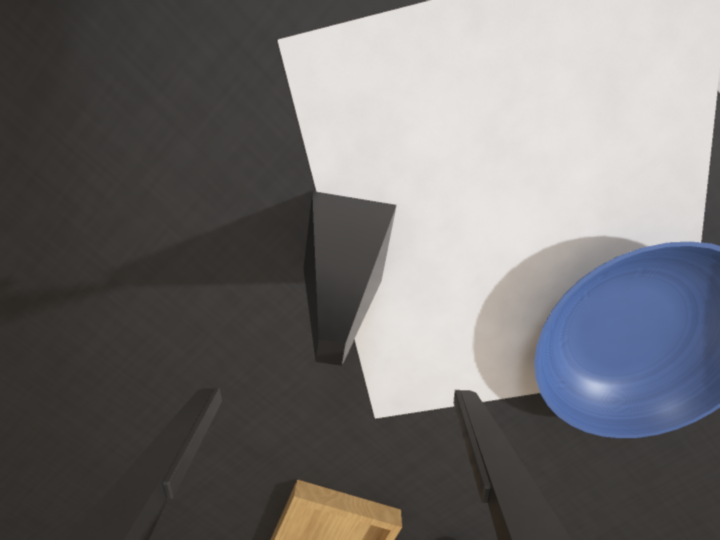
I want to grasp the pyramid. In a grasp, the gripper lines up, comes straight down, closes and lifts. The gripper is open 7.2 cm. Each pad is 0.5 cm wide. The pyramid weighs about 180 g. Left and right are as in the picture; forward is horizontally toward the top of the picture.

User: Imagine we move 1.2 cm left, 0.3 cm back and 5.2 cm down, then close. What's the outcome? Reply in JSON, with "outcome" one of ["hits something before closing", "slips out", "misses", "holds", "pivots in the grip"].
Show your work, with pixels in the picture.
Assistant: Open fingertips: (235, 319) and (400, 319)
Their height above the table: 12.1 cm
Way in: clear.
The fingers overlap it by 2.3 cm from their tips.
Width at the pads: 1.8 cm
Once gripped, the pads press on it about 15° from head-on.
Weight: about 180 g
Center of mass: (345, 259), 0.1 cm horizontally from the middle of where it's gripped
The pads can hold that.
Answer: {"outcome": "holds"}

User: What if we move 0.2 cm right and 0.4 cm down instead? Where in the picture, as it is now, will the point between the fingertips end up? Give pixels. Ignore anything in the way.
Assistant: (342, 386)

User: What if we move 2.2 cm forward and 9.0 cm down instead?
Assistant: (349, 238)

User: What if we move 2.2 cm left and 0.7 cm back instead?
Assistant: (268, 412)
